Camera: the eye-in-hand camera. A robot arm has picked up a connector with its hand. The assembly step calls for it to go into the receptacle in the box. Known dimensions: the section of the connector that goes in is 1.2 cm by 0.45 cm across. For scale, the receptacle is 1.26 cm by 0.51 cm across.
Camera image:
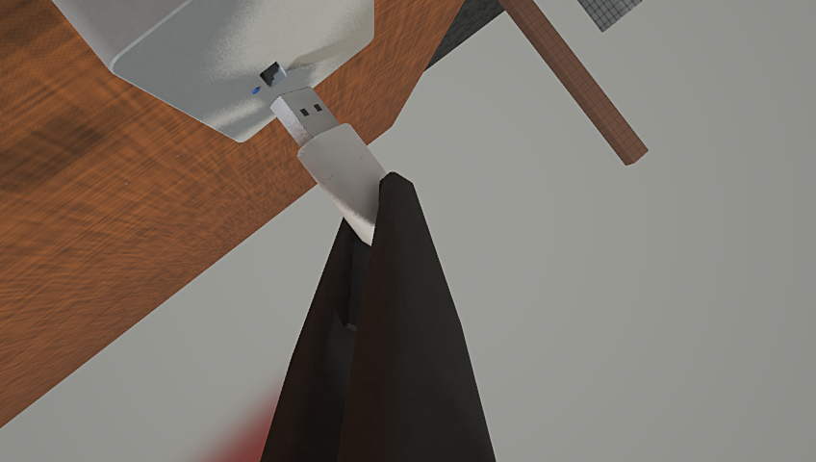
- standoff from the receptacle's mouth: 6.1 mm
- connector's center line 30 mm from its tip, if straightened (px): [373, 198]
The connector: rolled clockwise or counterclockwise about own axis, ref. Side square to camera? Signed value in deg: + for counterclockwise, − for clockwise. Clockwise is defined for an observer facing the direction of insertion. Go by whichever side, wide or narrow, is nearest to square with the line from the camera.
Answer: 36
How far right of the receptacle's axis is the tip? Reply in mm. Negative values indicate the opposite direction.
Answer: 0.0
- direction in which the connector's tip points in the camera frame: [-0.61, -0.79, -0.05]
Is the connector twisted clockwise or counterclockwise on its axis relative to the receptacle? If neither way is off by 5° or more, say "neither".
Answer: counterclockwise
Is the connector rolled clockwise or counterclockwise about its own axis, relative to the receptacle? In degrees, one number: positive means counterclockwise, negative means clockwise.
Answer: 37
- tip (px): [290, 95]
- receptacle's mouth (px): [273, 75]
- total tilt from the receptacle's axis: 1°
